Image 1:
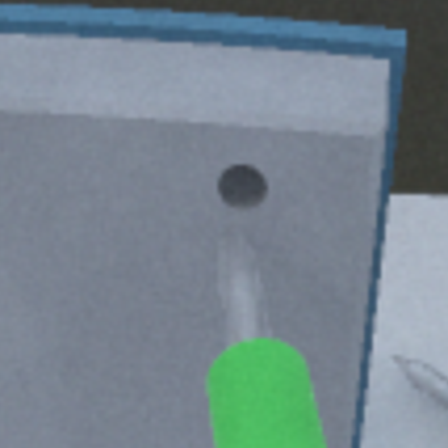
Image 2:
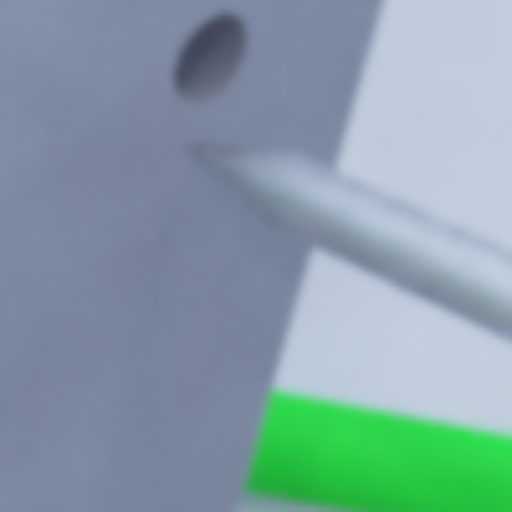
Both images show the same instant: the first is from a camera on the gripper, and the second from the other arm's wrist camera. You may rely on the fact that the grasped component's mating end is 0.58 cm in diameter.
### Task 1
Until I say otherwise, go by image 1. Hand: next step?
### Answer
Tilt the grasped component's rear end 12° left, pivoting on its tip. Move the grasped component 6.6 mm towards the camera. Then slide it straight in.
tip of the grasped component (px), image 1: (229, 229)
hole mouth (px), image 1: (242, 187)
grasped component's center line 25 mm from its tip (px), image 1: (246, 318)
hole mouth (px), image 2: (210, 59)
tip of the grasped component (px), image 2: (190, 145)
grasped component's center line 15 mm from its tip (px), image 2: (355, 223)
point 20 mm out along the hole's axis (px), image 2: (404, 170)
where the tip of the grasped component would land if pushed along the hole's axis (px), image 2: (177, 137)
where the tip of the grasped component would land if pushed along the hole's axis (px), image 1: (230, 224)
